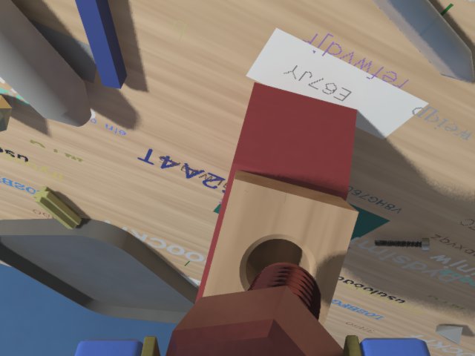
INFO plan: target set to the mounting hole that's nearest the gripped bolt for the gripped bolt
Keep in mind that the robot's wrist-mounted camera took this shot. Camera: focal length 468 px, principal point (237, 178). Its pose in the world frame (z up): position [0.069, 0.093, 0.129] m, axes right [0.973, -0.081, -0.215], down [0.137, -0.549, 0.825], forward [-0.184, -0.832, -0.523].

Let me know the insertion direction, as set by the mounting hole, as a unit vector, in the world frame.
[-0.18, -0.76, -0.62]
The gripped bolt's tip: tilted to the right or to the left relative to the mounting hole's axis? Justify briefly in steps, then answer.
Tip at (285, 295)
30 mm back along its center line: (266, 347)
If it were straight, that would be at (297, 346)
The difference has a component of 30.5 px to the left
At about 4.66 px/mm, that's 30.5 / 4.66 = 6.5 mm
Its back end leans asin(6.5 / 30) = 13° that way, so its tip points to the right
Answer: Right
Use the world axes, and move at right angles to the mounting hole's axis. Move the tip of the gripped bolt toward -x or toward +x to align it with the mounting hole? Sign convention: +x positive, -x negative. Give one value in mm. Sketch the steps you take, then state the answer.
Move to the right ≈ -0.9 mm, along [0.93, 0.07, -0.35]
Move away from the viewer ≈ -0.2 mm, along [0.31, -0.64, 0.70]
x: -0.9 × 0.93 + -0.2 × 0.31 = -0.9 mm
Answer: -0.9
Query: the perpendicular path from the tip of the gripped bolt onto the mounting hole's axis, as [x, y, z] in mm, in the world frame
[-0.9, 0.0, 0.2]
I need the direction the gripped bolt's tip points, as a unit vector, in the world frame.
[0.04, -0.74, -0.67]
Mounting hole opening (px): (277, 271)
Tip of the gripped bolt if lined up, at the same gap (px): (282, 295)
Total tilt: 13°
